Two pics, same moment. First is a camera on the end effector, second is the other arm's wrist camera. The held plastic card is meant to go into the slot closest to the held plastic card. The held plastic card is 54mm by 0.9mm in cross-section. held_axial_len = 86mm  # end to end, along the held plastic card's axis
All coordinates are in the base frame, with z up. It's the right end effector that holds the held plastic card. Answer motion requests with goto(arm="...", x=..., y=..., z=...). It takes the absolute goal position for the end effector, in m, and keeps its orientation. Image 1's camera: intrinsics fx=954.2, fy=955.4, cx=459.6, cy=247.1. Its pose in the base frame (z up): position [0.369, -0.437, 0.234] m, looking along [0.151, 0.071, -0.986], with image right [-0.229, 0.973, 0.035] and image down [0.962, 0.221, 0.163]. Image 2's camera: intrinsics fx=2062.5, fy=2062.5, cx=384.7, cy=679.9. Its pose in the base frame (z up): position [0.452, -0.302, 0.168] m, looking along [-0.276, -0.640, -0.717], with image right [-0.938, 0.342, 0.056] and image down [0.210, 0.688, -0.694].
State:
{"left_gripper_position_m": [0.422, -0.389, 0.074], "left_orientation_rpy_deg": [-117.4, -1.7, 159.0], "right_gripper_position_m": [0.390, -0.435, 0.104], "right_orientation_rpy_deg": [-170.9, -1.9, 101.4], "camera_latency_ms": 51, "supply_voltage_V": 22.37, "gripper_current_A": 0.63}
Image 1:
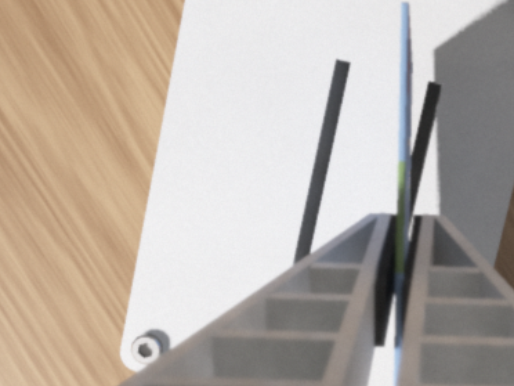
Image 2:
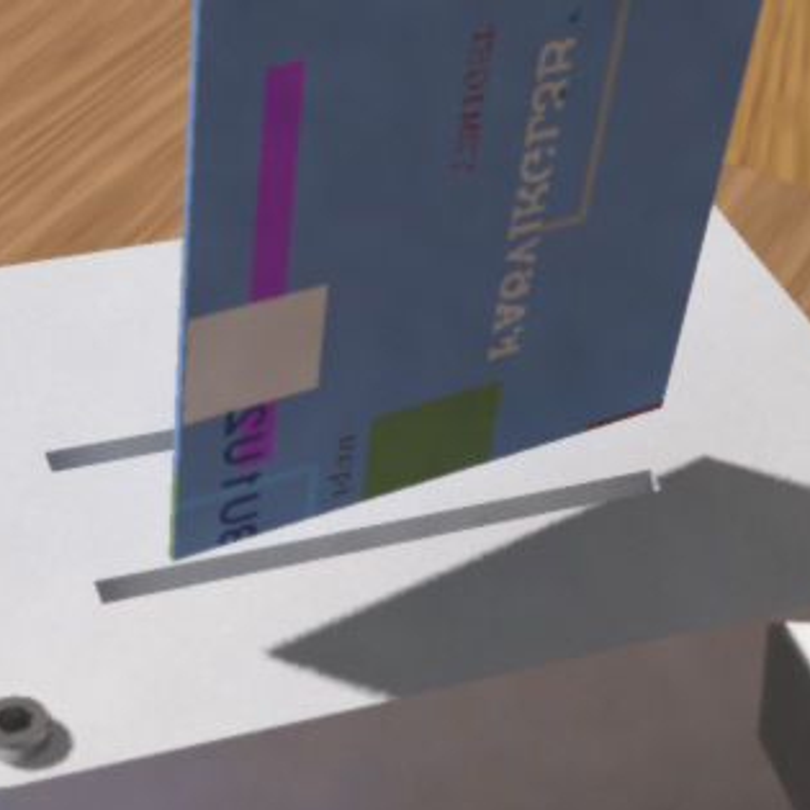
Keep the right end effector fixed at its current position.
goto(arm="right", x=0.390, y=-0.435, z=0.104)

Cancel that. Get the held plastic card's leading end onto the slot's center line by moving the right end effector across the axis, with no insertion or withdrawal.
goto(arm="right", x=0.394, y=-0.435, z=0.104)

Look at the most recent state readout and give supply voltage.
22.37 V
